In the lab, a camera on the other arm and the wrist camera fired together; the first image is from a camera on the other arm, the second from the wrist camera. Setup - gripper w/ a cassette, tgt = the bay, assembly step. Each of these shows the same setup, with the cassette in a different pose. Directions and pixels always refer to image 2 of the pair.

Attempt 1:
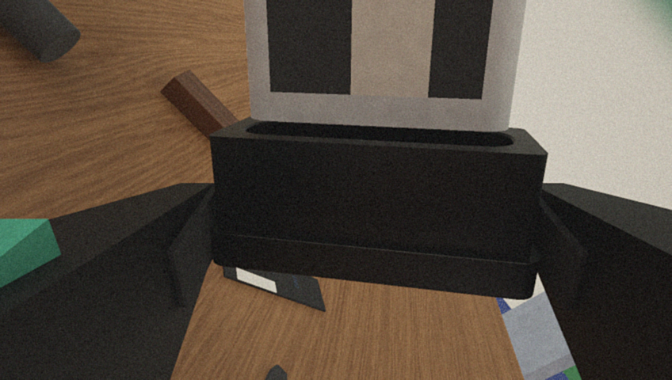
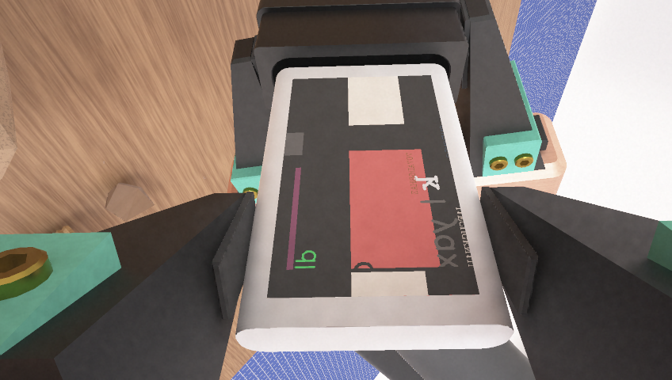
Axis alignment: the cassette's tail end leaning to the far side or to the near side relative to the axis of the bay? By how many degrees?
0°
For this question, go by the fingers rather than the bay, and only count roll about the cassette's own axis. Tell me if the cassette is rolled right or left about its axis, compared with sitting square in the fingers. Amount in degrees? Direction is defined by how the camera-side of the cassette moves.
0°
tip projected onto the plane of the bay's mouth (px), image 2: [360, 77]
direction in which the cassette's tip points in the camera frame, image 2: [0.00, -0.77, 0.64]

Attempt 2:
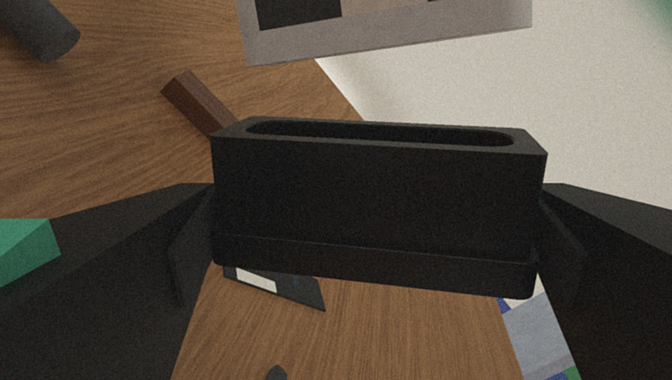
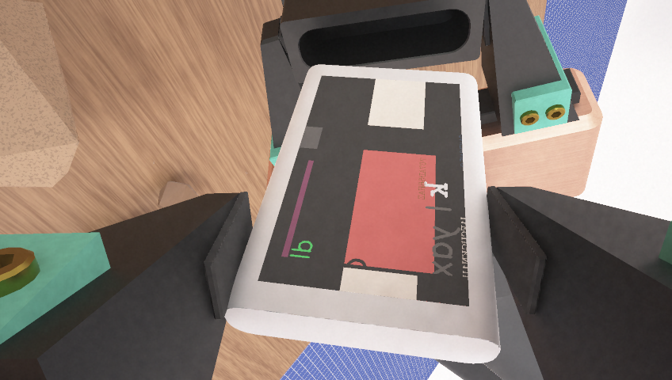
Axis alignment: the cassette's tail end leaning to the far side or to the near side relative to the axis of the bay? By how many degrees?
near side, 2°
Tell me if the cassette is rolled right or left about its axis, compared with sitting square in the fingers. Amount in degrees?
0°
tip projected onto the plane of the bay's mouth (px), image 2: [386, 55]
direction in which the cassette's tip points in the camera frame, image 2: [0.15, -0.75, 0.64]

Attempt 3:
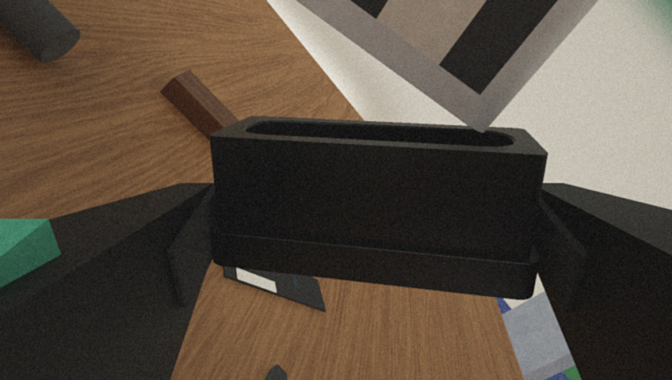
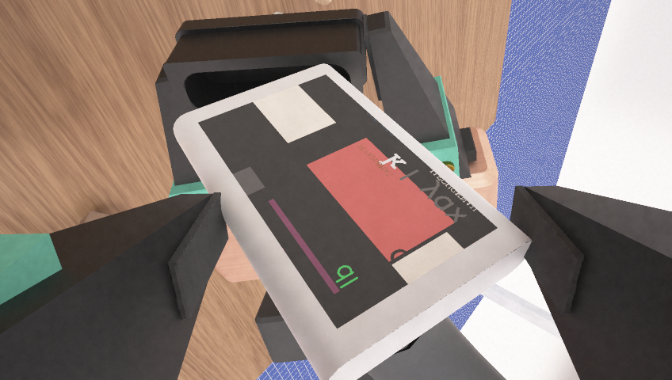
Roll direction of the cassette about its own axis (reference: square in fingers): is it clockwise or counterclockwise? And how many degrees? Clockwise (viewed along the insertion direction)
clockwise, 1°
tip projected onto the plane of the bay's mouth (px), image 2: [266, 78]
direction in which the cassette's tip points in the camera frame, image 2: [-0.55, -0.62, 0.56]

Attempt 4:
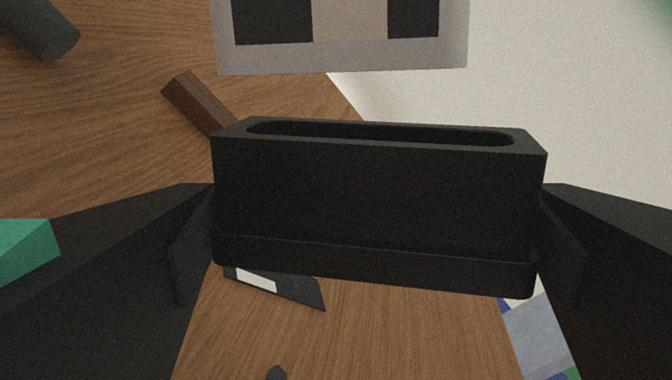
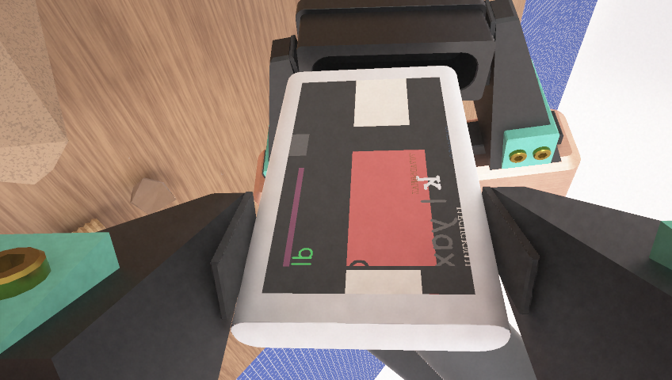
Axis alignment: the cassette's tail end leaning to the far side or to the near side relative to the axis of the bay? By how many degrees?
near side, 2°
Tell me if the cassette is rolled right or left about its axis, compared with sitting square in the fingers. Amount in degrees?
left, 3°
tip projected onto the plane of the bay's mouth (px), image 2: [369, 63]
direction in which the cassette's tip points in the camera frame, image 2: [0.05, -0.75, 0.65]

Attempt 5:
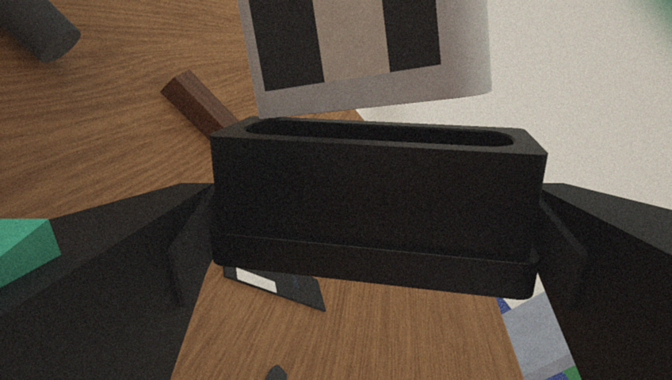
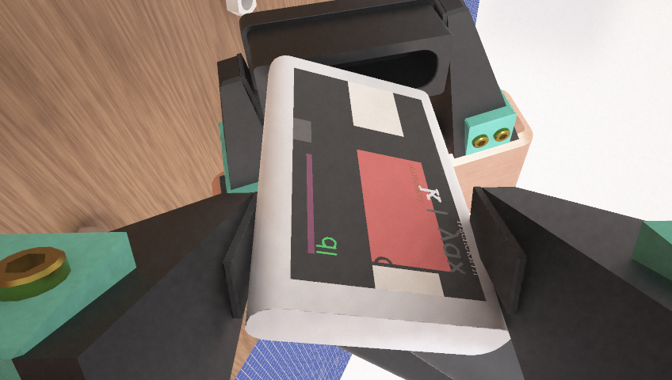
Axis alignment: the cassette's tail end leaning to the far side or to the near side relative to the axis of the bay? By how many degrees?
near side, 7°
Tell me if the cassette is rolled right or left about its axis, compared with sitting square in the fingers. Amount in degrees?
right, 20°
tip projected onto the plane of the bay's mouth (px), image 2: [348, 80]
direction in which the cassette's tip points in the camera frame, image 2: [-0.07, -0.73, 0.68]
